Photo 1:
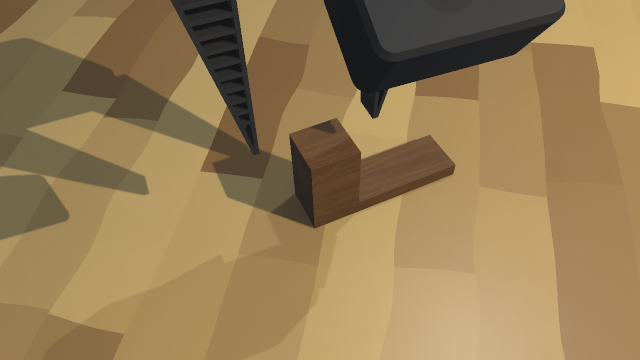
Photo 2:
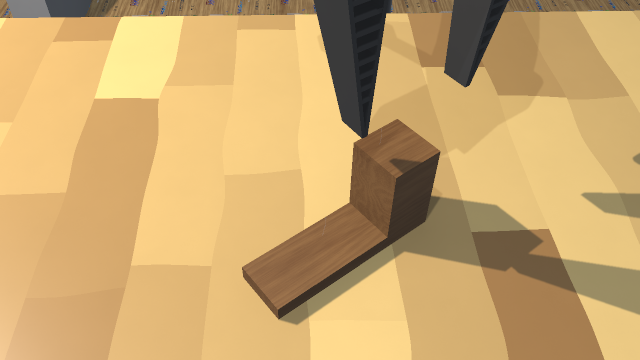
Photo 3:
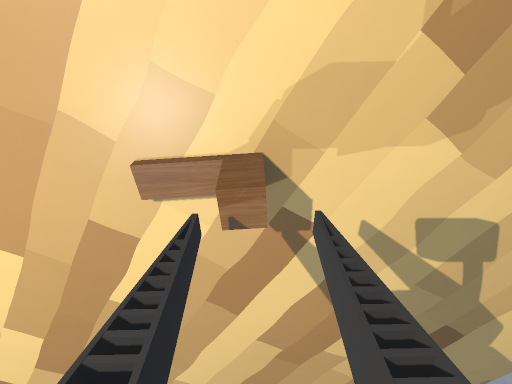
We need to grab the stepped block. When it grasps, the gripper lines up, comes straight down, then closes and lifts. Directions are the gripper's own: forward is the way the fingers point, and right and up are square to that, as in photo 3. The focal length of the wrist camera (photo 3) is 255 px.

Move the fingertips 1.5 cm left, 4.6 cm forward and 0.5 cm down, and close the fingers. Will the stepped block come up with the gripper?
Yes
